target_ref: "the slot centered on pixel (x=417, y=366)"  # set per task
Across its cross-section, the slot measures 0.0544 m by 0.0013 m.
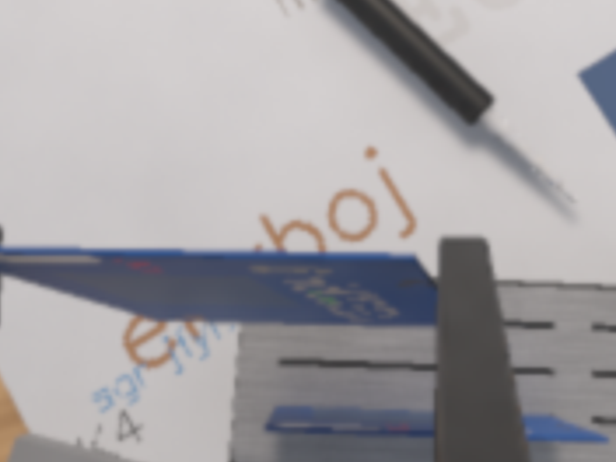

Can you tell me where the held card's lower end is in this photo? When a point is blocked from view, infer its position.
[310, 322]
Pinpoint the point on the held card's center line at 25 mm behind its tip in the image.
[281, 308]
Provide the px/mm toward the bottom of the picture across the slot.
5.3
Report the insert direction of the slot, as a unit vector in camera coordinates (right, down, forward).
[-0.09, 0.27, 0.96]
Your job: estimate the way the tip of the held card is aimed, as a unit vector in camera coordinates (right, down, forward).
[0.08, 0.35, 0.93]
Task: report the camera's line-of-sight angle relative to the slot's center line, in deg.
4
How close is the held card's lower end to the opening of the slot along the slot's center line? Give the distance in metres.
Can't tell exactly from nearly end-on: about 0.014 to 0.041 m. A look from the side would settle it.
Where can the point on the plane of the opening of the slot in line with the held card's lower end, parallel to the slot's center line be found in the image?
[312, 323]
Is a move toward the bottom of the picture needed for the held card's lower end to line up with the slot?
Yes
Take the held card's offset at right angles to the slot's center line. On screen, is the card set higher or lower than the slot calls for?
higher
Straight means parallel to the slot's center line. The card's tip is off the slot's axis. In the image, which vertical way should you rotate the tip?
Up
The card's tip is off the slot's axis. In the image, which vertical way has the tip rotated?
Down
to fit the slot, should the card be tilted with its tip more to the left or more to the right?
left
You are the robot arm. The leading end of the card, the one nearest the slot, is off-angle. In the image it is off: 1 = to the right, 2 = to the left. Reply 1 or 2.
1
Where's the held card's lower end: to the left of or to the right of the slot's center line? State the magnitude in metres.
0.021 m left
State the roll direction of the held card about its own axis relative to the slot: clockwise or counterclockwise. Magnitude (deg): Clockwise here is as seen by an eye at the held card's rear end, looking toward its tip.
1 degree counterclockwise
